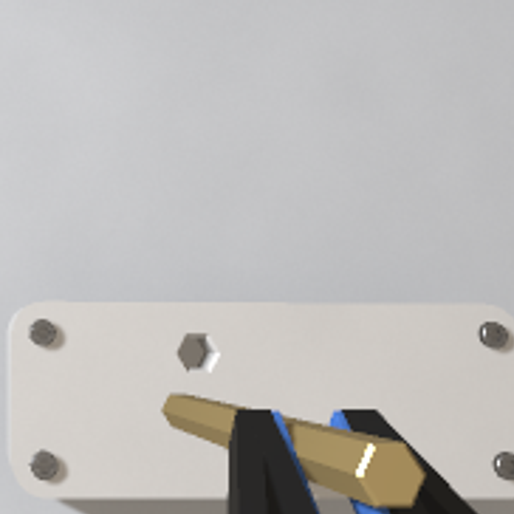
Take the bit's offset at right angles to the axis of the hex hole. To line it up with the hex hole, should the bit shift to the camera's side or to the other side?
the other side
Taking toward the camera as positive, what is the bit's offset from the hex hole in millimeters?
4 mm
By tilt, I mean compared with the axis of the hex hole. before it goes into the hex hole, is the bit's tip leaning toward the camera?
no
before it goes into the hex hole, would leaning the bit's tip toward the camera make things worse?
no
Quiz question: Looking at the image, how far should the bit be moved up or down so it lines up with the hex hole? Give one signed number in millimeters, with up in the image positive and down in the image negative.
+10 mm
